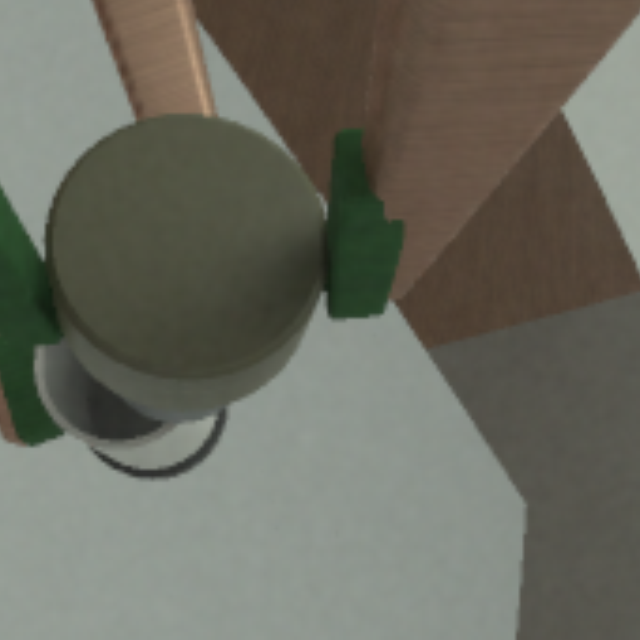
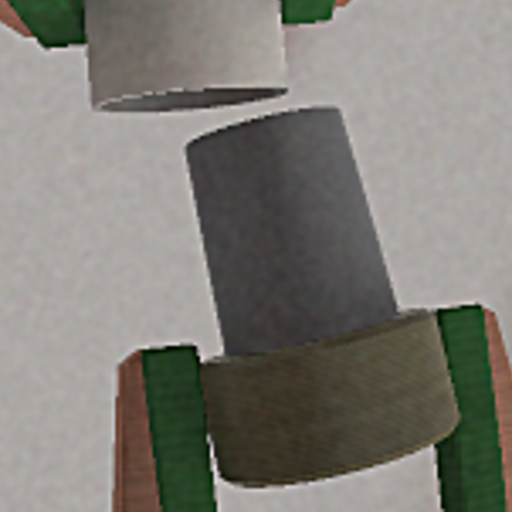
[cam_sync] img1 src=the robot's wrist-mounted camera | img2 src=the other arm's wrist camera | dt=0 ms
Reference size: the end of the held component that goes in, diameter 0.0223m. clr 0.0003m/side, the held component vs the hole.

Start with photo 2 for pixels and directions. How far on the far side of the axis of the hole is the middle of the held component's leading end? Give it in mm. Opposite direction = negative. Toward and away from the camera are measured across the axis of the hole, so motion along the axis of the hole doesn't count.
2
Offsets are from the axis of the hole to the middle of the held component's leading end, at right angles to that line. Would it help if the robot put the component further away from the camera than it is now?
No
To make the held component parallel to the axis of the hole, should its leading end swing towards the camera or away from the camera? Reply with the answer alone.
towards
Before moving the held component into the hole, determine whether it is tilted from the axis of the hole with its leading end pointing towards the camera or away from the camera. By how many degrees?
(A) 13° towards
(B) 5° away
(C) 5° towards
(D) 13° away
B
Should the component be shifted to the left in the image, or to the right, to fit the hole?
It should be shifted to the left.
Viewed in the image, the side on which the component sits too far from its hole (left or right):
Right
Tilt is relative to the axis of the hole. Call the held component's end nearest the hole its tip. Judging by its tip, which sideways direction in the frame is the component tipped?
Left
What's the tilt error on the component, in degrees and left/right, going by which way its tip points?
8° left
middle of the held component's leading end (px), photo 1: (178, 352)
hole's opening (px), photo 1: (118, 363)
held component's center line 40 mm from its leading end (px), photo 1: (187, 247)
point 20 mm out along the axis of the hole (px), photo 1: (98, 338)
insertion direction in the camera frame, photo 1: [0.07, 0.19, 0.98]
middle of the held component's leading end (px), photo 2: (262, 129)
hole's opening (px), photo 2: (189, 100)
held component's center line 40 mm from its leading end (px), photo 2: (335, 431)
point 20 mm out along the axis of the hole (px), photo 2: (203, 256)
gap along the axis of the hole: 4 mm
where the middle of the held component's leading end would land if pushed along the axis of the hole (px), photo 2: (259, 96)
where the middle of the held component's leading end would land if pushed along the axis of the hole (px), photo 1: (180, 357)
